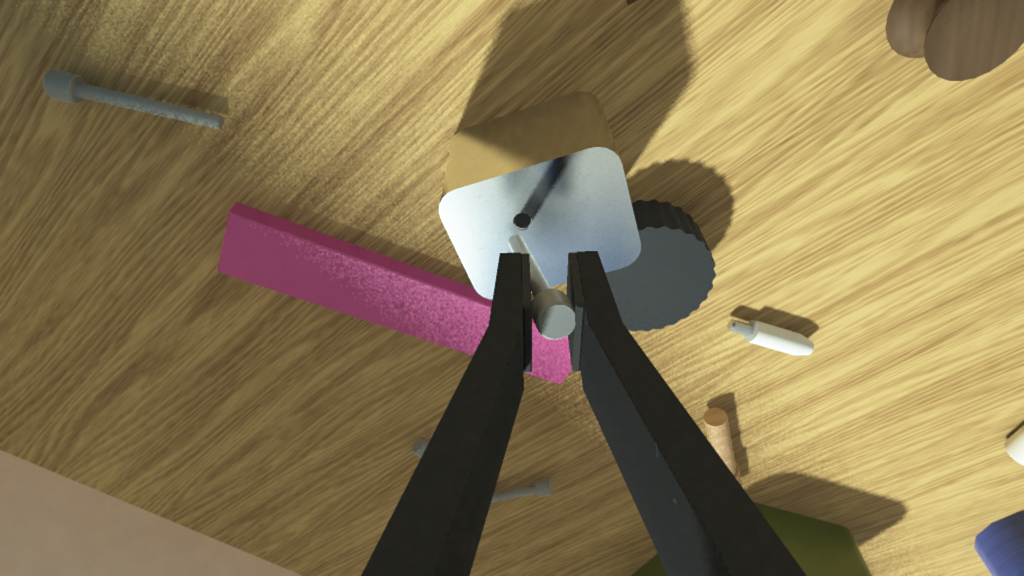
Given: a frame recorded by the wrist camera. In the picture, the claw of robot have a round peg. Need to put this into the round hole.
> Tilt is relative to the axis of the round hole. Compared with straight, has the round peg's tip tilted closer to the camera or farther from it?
Farther from the camera.

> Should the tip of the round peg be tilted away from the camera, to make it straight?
No

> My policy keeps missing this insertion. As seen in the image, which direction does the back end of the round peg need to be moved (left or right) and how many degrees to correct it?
Left, 10 degrees

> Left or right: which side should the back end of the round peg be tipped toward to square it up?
Left

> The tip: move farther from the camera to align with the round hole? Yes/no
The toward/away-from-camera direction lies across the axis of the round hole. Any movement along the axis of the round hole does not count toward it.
No

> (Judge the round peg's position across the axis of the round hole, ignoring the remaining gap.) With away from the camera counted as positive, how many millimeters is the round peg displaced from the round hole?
5 mm

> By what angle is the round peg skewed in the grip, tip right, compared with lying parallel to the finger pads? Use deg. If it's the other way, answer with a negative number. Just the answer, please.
-10

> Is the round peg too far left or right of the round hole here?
left

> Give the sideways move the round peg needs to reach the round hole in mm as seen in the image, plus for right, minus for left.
+2 mm

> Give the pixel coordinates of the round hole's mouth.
(522, 221)

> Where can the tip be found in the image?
(515, 241)

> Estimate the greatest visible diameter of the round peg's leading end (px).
15 px

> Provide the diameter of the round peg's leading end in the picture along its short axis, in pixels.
14 px

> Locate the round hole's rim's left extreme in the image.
(513, 221)

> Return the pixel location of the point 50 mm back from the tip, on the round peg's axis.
(554, 315)

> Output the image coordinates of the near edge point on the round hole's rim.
(522, 213)

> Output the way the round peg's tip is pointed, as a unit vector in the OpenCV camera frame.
[-0.17, -0.41, 0.90]

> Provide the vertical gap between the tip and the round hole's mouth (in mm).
4 mm

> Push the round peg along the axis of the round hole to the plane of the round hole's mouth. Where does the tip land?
(515, 234)
